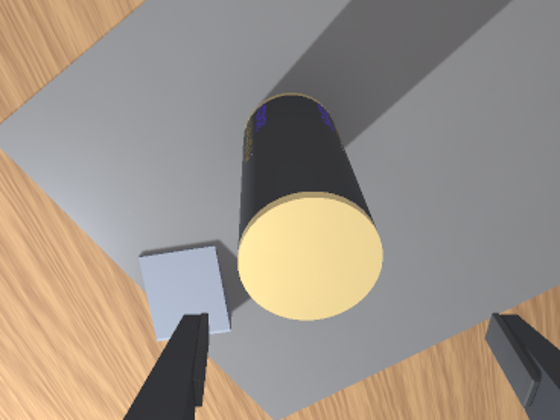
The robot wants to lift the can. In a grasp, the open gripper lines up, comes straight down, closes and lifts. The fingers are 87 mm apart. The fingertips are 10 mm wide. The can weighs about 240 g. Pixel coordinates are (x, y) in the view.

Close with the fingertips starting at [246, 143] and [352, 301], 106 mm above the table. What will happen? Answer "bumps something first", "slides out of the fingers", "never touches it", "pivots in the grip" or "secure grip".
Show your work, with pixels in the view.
Way in: clear.
The fingers overlap it by 28 mm from their tips.
Width at the pads: 52 mm
Once gripped, the pads press on it head-on.
Weight: about 240 g
Center of mass: [297, 187], 1 mm horizontally from the middle of where it's gripped
The pads can hold that.
Answer: secure grip
